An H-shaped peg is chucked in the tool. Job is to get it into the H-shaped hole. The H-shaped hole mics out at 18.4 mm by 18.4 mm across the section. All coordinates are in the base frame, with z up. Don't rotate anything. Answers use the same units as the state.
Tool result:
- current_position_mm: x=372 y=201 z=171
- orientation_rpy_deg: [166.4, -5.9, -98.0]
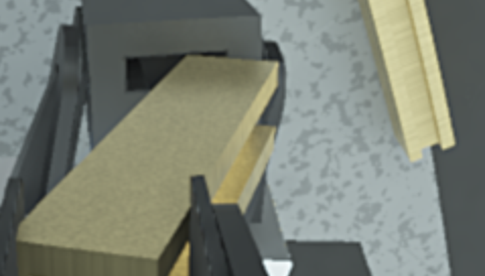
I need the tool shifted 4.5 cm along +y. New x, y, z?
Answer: x=372 y=246 z=171
